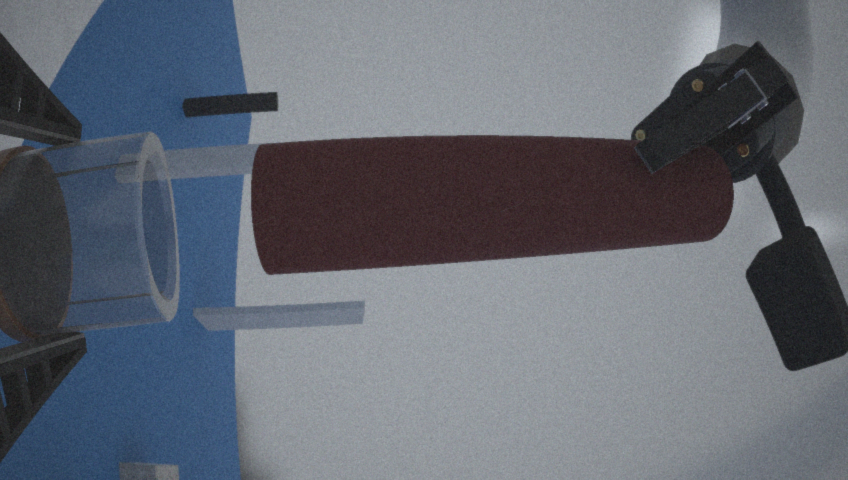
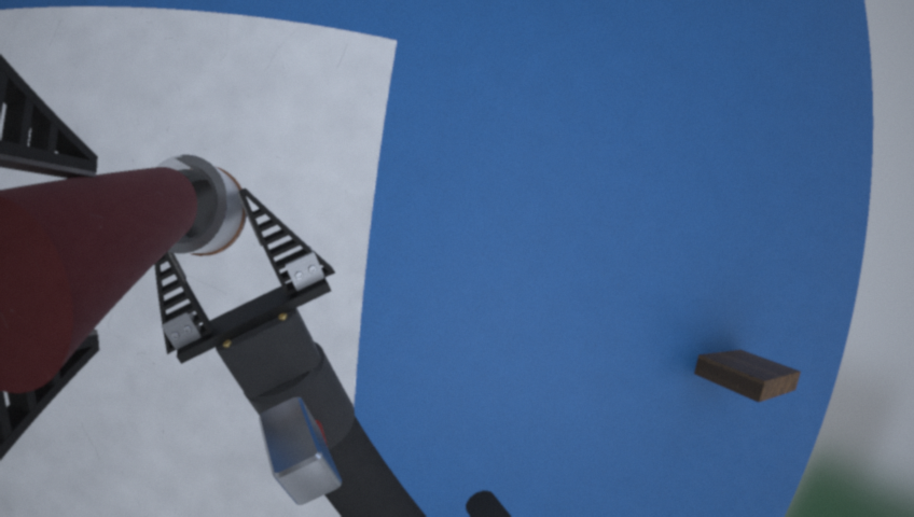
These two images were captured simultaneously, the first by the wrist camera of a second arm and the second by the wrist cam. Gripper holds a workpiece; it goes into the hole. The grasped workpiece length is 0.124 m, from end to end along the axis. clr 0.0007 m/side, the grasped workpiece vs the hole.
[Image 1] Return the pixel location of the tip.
[266, 209]
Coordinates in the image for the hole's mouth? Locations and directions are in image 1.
[161, 226]
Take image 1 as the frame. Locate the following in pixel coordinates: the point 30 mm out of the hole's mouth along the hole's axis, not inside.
[281, 212]
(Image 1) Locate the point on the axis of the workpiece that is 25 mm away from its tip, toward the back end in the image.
[372, 202]
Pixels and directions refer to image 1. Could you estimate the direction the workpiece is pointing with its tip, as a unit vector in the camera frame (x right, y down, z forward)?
[-0.99, 0.06, -0.16]
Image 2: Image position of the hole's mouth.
[181, 203]
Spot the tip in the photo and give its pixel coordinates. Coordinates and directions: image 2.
[161, 205]
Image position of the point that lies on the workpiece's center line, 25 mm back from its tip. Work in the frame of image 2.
[145, 213]
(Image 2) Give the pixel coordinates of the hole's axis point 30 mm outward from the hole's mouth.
[157, 196]
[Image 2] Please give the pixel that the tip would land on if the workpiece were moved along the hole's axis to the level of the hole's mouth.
[181, 211]
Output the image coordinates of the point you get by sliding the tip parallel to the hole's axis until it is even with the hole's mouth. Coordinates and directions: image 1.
[157, 221]
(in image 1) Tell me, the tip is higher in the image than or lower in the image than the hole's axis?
higher
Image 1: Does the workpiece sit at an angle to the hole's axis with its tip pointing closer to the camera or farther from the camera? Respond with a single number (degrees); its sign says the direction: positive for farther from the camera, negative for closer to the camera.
14
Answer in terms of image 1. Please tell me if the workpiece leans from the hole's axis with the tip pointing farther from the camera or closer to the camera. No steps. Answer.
farther
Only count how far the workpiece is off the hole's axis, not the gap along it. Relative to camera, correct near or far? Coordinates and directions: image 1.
Far
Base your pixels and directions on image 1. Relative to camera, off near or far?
Near
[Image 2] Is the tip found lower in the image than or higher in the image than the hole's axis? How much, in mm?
3.1 mm lower
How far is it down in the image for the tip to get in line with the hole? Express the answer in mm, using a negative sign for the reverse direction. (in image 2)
-3.1
